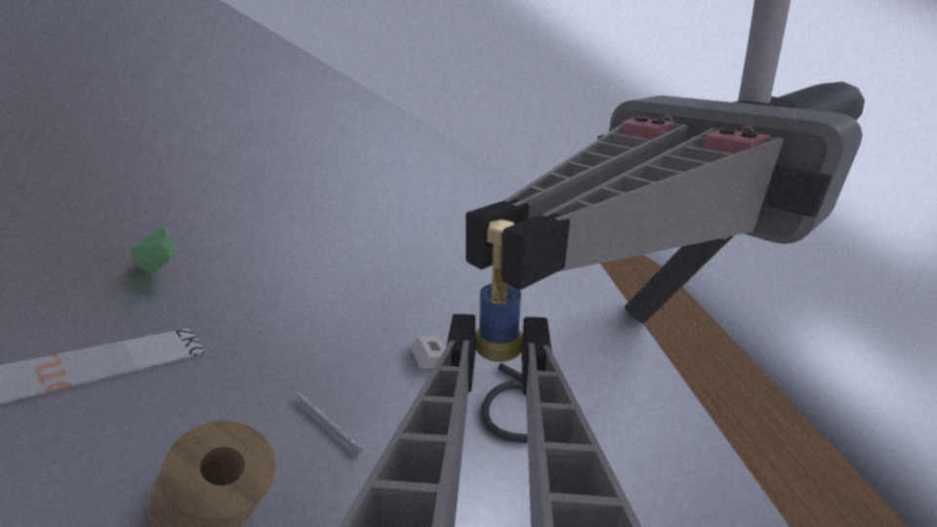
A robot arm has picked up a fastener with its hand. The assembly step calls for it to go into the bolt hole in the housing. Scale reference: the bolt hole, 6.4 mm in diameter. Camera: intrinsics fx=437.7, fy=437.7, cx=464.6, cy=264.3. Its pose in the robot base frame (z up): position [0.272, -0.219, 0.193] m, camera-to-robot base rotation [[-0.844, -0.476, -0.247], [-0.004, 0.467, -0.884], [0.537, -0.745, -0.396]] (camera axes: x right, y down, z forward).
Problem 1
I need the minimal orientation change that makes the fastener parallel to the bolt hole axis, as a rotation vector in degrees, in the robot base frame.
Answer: [0, 0, 0]
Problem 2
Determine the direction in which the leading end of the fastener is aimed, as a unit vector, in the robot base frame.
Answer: [-0.54, -0.01, -0.84]
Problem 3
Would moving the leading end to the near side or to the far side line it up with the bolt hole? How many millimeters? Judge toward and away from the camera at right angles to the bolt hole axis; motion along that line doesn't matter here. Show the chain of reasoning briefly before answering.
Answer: Leading end at (498, 300), bolt hole at (500, 292)
Gap along the axis ≈ 2.2 mm
Pushed straight in, it lands at (498, 306)
Its miss has a component of 13.2 px to the near side
Scale that way ≈ 1.65 px/mm
Offset = 13.2 / 1.65 = 8.0 mm
Final answer: 8.0 mm to the far side
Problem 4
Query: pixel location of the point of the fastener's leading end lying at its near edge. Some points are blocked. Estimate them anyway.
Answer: (498, 304)
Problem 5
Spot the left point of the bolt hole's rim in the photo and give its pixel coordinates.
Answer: (490, 292)
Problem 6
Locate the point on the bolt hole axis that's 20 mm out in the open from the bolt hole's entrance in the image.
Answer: (502, 238)
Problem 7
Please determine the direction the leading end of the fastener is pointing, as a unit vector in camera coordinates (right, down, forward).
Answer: [0.01, 0.88, 0.47]
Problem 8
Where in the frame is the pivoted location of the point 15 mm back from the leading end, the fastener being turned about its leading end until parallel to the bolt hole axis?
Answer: (500, 257)
